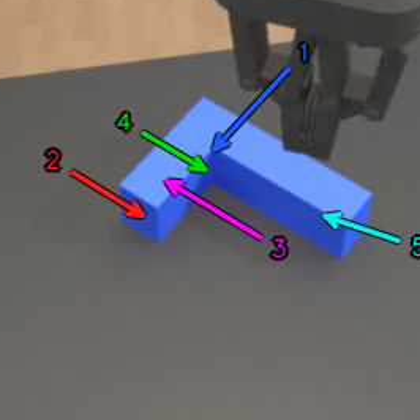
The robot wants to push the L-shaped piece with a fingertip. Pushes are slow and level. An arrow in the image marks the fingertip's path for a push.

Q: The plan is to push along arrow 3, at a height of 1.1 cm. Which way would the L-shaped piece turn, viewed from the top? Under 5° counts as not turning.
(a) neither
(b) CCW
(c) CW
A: c
